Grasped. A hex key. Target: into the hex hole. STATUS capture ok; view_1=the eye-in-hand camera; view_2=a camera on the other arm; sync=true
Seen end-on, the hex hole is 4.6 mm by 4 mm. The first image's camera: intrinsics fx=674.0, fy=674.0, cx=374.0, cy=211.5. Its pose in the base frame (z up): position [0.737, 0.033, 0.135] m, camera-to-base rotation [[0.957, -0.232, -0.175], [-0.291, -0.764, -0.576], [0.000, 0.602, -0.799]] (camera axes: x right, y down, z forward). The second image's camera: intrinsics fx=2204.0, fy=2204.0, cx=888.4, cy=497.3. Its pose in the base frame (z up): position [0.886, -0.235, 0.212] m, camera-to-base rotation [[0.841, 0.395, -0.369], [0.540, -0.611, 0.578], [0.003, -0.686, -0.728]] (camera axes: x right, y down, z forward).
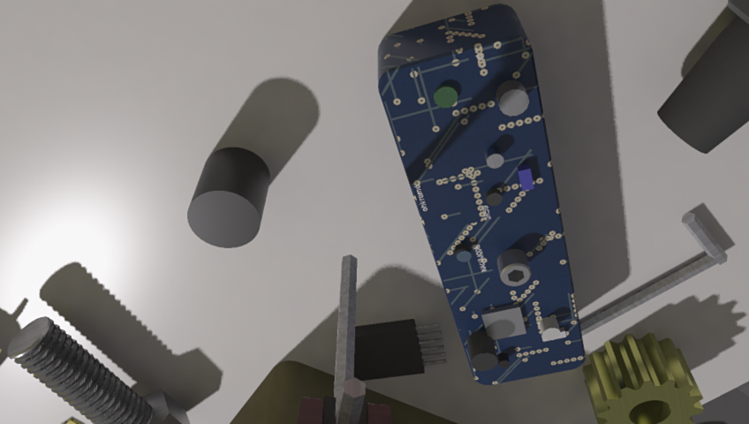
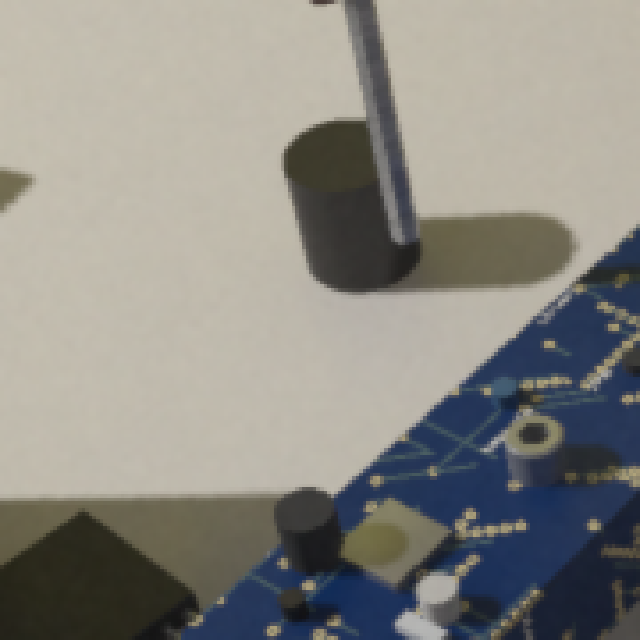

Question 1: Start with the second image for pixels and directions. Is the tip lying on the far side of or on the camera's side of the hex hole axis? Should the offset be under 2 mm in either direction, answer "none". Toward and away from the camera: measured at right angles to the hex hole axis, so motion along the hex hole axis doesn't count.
Far side
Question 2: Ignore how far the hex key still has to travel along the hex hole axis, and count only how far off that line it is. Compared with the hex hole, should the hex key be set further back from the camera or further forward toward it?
Further forward
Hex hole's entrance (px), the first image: [516, 275]
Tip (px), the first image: [349, 260]
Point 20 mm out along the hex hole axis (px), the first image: [530, 334]
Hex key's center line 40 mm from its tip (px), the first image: [343, 392]
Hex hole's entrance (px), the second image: [533, 433]
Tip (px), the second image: [406, 236]
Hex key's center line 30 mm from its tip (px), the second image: [371, 60]
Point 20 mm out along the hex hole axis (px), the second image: [515, 319]
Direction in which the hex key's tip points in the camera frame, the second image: [0.00, 0.69, 0.73]
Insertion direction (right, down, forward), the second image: [0.00, 0.69, 0.73]
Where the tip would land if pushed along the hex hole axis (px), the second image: [409, 249]
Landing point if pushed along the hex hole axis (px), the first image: [349, 253]
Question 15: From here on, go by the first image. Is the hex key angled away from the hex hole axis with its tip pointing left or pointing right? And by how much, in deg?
0 deg
